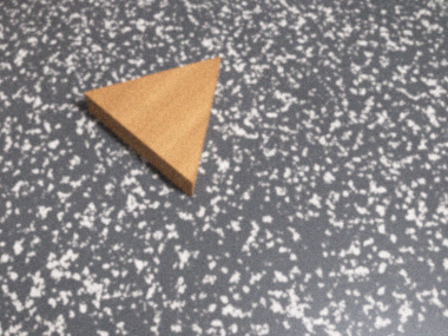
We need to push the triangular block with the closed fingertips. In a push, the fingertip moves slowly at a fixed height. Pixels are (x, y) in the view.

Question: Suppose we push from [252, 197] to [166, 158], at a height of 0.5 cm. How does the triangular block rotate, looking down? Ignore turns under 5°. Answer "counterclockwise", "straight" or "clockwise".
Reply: clockwise
